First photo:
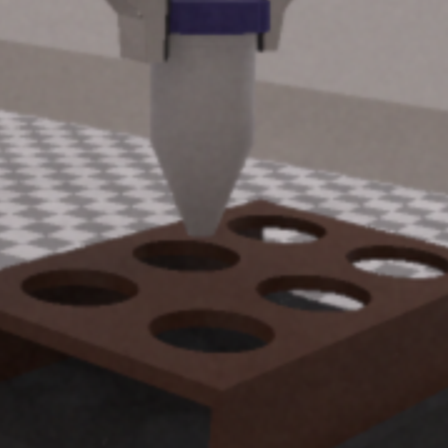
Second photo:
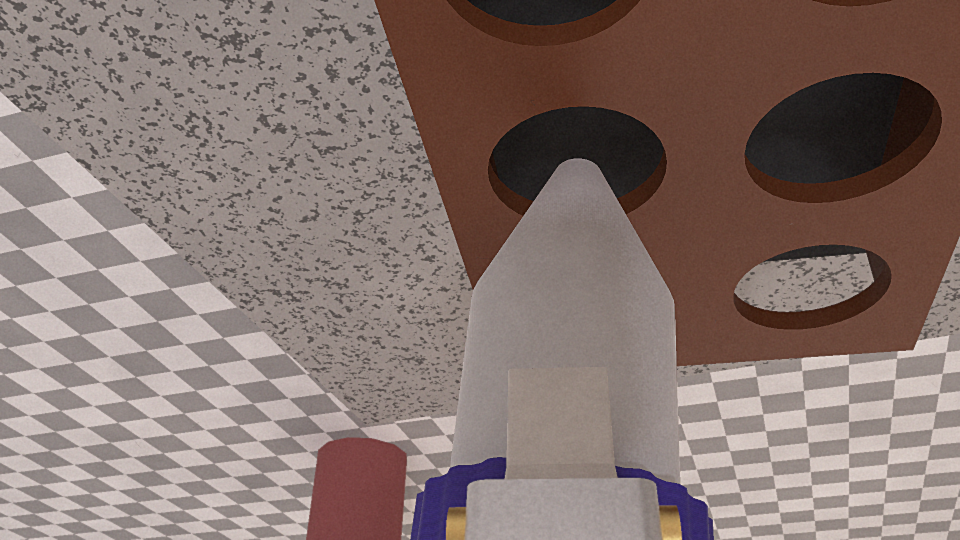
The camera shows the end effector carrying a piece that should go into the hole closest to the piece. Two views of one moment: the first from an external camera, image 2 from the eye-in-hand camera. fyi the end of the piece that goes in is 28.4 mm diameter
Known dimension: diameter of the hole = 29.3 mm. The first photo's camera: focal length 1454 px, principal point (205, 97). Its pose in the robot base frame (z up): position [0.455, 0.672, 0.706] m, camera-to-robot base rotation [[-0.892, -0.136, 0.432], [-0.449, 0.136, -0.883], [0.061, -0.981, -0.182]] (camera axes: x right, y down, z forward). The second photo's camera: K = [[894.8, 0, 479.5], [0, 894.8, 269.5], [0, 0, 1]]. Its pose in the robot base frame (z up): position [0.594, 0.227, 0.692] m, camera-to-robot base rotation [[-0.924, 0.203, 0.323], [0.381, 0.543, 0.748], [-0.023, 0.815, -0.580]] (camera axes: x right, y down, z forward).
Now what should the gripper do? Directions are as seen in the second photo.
Tilt the piece's rear end 4° to the right, pivoting on its leading end. Shift the piece 5.1 mm away from the viewer. Then guide it straight in.
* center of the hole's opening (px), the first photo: (186, 255)
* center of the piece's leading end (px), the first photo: (200, 234)
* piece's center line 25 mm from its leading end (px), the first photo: (202, 142)
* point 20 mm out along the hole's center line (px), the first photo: (190, 183)
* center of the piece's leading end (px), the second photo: (578, 173)
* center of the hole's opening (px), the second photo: (576, 171)
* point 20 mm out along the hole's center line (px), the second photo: (581, 269)
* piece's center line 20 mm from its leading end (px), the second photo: (573, 277)
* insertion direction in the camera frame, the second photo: [0.02, -0.81, 0.58]
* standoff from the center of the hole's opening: 5.1 mm
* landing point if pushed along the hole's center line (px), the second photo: (576, 149)
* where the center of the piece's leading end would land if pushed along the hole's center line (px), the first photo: (199, 252)
